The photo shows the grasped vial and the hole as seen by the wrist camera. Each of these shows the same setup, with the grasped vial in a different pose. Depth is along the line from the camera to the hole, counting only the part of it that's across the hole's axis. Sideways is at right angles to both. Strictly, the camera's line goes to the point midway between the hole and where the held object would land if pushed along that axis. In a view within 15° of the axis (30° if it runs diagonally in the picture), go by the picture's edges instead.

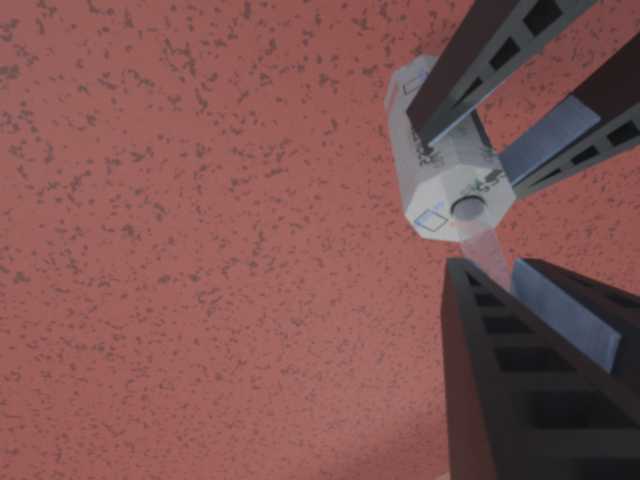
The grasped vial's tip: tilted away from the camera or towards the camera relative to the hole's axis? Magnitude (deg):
0°
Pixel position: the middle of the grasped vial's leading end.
(468, 209)
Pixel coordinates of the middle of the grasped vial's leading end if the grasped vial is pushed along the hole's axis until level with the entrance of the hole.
(468, 208)
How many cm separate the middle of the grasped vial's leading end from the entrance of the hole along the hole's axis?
0.01 cm

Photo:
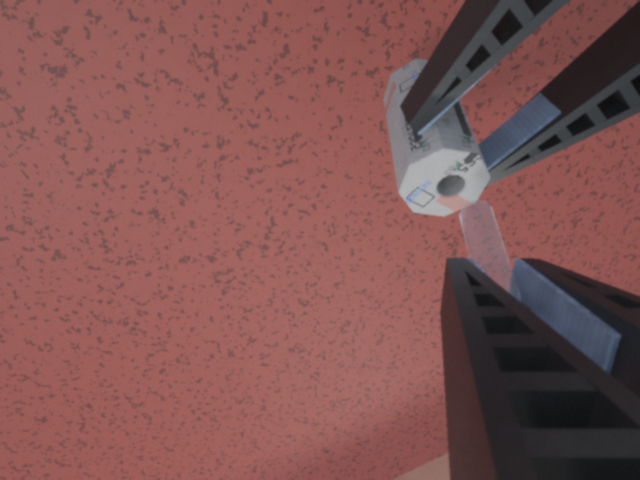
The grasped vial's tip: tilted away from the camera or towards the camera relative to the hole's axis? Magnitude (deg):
2° away
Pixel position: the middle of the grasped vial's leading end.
(475, 210)
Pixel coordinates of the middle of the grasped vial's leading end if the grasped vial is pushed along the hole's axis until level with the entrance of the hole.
(458, 161)
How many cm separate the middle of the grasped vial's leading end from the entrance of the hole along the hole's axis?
2.24 cm

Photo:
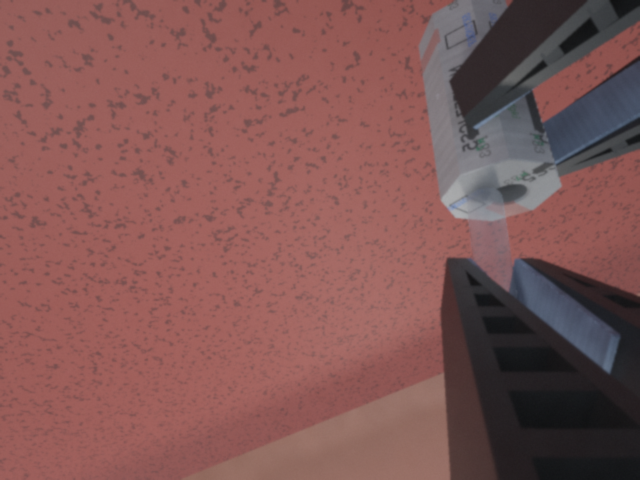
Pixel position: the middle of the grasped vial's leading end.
(483, 196)
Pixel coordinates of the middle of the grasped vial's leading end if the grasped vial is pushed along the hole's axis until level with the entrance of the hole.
(483, 194)
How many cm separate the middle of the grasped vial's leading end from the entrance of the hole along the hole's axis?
0.04 cm

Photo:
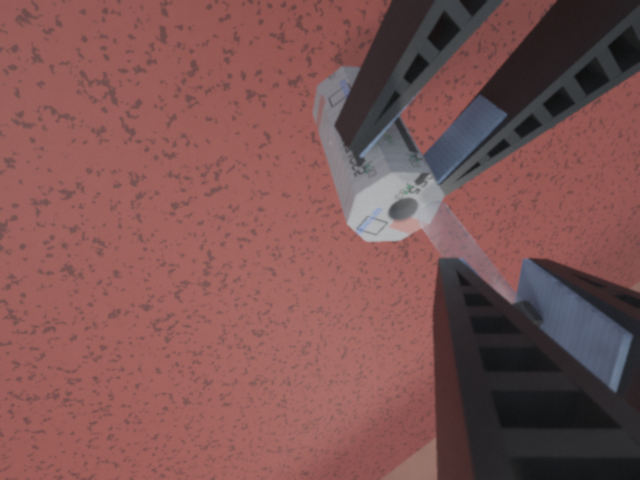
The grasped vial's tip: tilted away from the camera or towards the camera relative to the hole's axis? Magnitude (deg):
5° towards
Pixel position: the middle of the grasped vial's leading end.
(430, 211)
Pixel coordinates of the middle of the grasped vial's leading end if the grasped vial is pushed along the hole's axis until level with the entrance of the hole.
(420, 191)
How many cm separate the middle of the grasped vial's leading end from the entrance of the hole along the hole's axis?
0.84 cm

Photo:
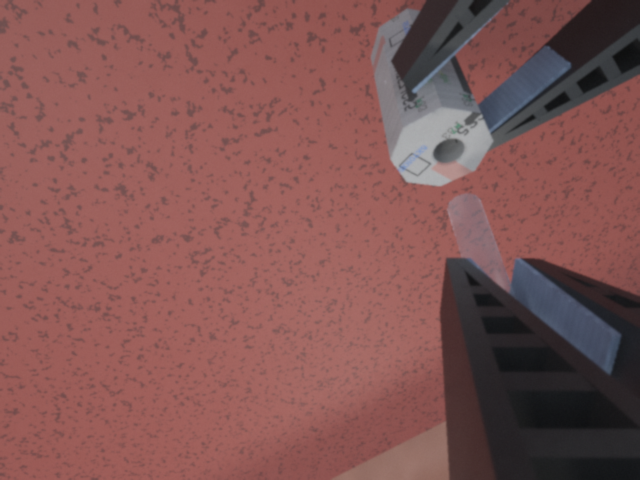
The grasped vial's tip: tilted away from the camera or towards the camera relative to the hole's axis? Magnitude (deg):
4° towards
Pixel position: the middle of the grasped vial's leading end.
(463, 203)
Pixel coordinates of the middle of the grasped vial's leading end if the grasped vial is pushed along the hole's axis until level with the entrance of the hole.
(447, 156)
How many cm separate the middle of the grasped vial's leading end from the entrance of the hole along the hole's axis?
1.96 cm

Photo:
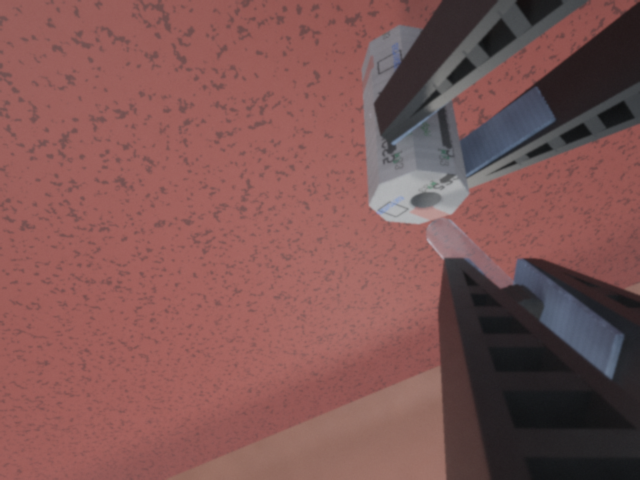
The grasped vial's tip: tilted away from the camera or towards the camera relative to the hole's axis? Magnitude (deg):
28° away
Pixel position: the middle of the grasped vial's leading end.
(439, 230)
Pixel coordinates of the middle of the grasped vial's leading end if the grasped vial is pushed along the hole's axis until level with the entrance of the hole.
(434, 198)
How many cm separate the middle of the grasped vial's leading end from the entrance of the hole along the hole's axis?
1.11 cm

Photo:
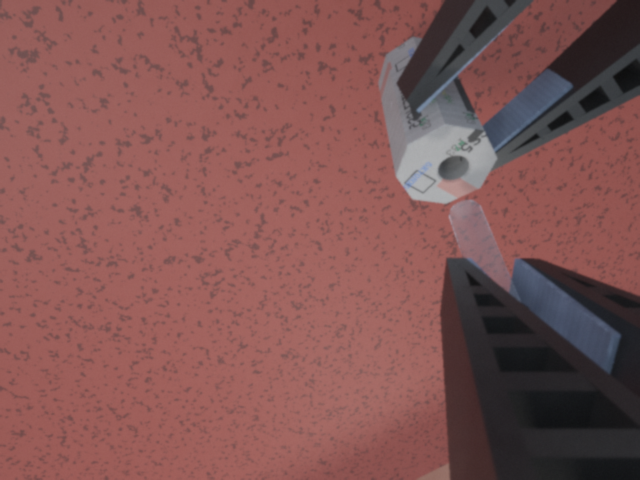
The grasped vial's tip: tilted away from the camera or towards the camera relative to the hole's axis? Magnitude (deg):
1° towards
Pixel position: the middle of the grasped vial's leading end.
(464, 210)
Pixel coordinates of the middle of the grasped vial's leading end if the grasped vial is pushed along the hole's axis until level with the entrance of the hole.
(451, 173)
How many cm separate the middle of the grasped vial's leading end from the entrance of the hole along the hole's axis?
1.68 cm
